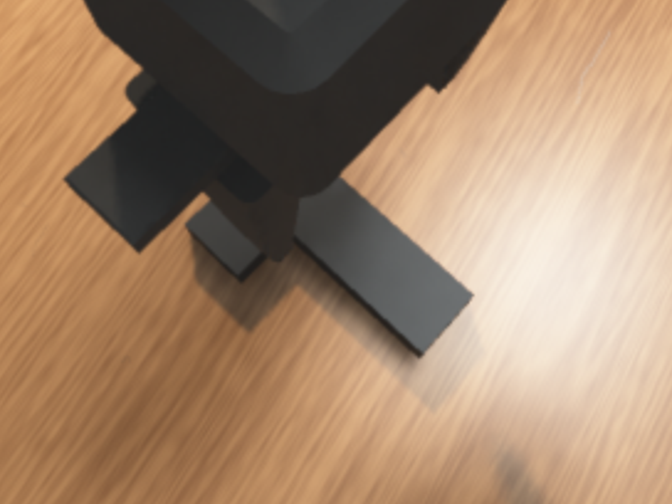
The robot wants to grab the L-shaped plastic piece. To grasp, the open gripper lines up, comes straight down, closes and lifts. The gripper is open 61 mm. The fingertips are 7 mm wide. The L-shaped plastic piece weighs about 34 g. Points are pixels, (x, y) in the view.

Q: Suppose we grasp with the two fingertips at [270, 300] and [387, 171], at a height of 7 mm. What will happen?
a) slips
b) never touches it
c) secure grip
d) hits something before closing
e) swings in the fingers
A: c
